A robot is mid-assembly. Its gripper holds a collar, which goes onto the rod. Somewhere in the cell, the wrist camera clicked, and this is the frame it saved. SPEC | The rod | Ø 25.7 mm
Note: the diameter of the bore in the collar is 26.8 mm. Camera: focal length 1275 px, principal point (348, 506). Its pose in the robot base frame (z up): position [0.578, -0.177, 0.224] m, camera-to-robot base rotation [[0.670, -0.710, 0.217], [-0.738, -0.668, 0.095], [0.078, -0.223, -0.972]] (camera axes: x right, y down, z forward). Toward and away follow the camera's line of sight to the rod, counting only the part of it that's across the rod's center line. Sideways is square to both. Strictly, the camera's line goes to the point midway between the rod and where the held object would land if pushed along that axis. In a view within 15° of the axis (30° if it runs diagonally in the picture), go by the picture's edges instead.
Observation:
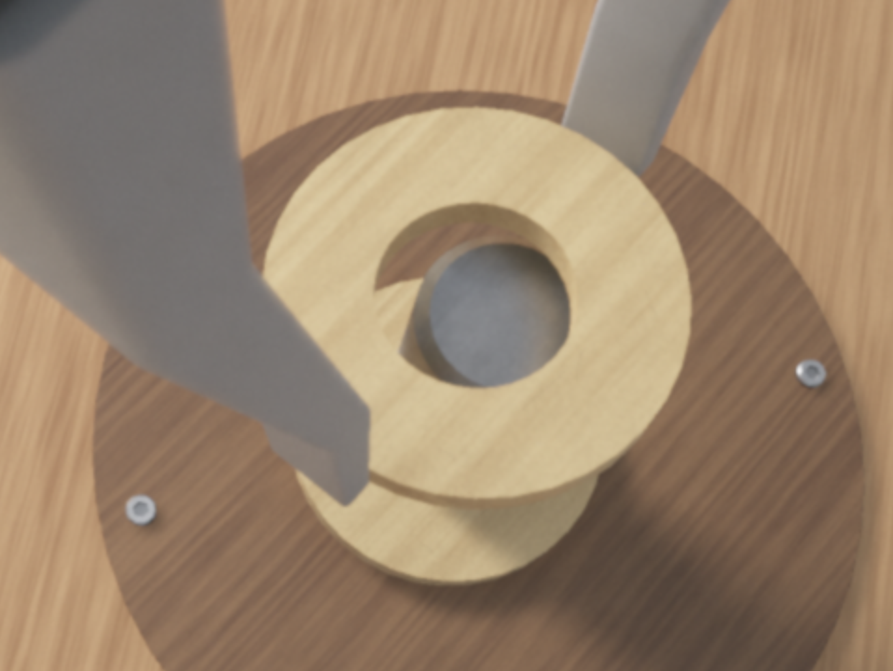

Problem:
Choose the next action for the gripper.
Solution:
Tilt the collar's top 5.7° right, pivoting on its bottom. Move the collar 5 mm right and 3 mm away from the camera. Then guide it straight on.
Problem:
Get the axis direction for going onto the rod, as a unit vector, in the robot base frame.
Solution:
[0.00, 0.00, -1.00]
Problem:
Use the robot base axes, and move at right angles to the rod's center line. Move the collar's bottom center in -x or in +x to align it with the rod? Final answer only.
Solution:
+x
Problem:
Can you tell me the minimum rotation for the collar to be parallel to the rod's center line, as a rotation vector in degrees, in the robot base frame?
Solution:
[6, 0, 0]
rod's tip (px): (507, 315)
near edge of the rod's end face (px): (475, 381)
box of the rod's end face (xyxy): [430, 243, 585, 390]
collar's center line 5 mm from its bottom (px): (475, 294)
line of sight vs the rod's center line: 24.3°
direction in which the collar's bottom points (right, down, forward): [0.00, 0.29, 0.96]
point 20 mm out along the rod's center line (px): (540, 255)
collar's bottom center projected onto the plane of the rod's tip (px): (468, 319)
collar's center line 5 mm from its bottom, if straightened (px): (478, 297)
